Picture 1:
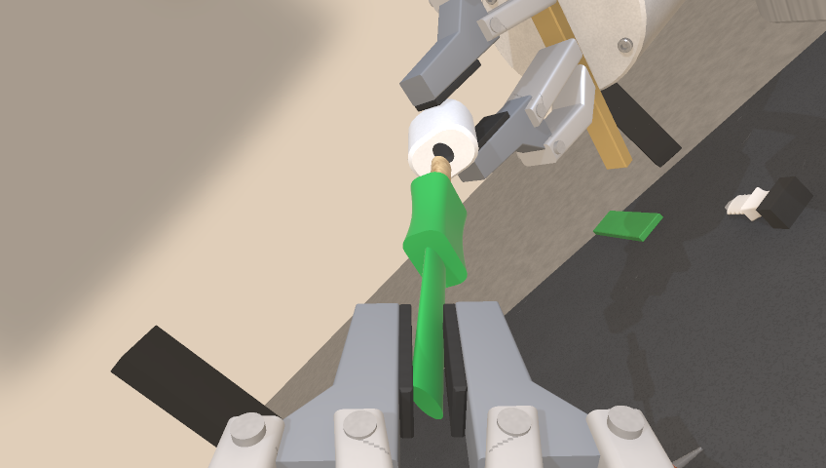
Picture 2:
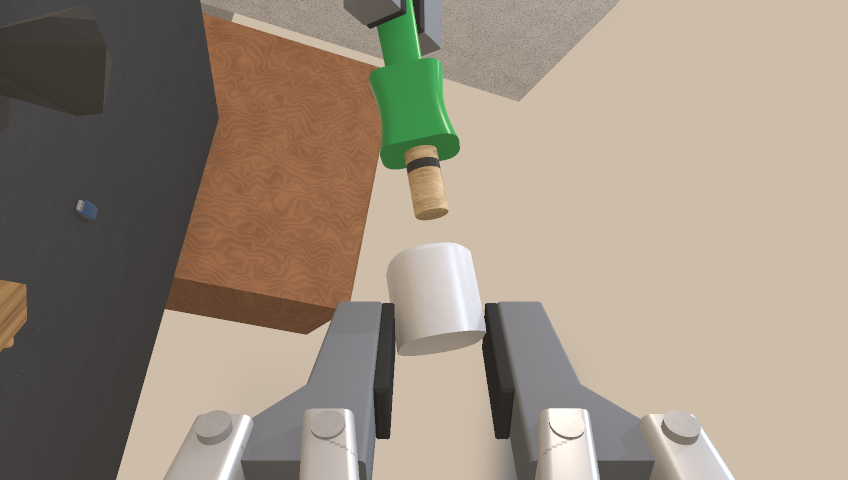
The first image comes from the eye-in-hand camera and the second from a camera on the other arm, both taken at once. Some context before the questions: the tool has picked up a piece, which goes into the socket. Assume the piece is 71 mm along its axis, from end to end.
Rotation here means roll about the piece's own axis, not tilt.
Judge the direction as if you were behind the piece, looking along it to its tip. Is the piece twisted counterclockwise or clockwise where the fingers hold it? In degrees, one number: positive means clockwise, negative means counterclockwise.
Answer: -26

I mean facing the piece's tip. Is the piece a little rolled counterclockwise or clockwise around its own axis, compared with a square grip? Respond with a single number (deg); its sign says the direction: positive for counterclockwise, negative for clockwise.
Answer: -26
